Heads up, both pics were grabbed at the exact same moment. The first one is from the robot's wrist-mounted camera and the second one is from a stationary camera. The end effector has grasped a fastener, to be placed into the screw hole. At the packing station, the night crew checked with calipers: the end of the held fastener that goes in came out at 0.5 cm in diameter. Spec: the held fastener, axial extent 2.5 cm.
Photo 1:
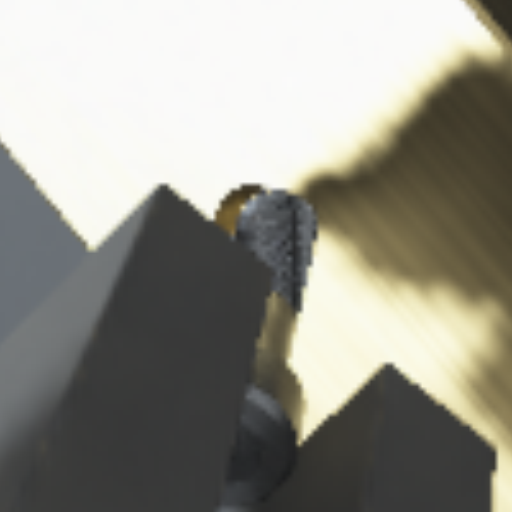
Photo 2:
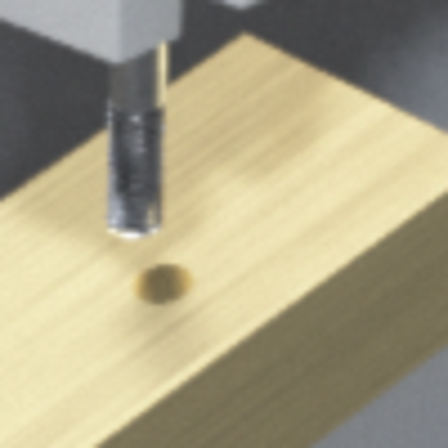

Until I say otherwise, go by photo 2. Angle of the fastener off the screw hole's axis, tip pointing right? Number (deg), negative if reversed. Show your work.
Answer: Tip at (134, 225)
10 mm back along its center line: (136, 120)
If it were straight, that would be at (117, 133)
The difference has a component of 21.0 px right
At about 11.8 px/mm, that's 21.0 / 11.8 = 1.8 mm
Its rear end leans asin(1.8 / 10) = 10° that way, so its tip points left
Answer: -10
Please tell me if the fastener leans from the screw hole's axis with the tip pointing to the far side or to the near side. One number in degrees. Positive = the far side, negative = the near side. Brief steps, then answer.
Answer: Tip at (134, 225)
10 mm back along its center line: (136, 120)
If it were straight, that would be at (117, 133)
The difference has a component of 12.7 px to the far side
At about 7.0 px/mm, that's 12.7 / 7.0 = 1.8 mm
Its rear end leans asin(1.8 / 10) = 10° that way, so its tip points to the near side
Answer: -10
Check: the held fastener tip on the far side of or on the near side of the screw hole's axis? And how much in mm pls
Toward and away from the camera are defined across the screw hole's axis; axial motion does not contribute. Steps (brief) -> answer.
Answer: Photo 2: tip at (134, 225), screw hole at (163, 284)
Photo 1: tip at (278, 223), screw hole at (255, 225)
Let g be the gap along the axis, d the offset away from photo 2's camera, and s the offset to the right in photo 2
s ≈ -1.5 mm
In photo 2 it looks 5.4 mm out along the axis: 0.79 g + 0.62 d = 5.4
In photo 1 it looks -1.1 mm out along the axis: 0.44 g - 0.67 d + 0.6 s = -1.1
Solving: g = 4.4 mm, d = 3.2 mm
Answer: 3.2 mm to the far side
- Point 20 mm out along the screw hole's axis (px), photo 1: (139, 338)
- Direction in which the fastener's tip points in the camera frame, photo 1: [0.00, -0.30, 0.95]
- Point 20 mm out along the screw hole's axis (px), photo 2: (130, 98)
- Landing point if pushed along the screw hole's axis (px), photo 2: (141, 265)
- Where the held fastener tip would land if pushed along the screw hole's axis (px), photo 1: (300, 201)
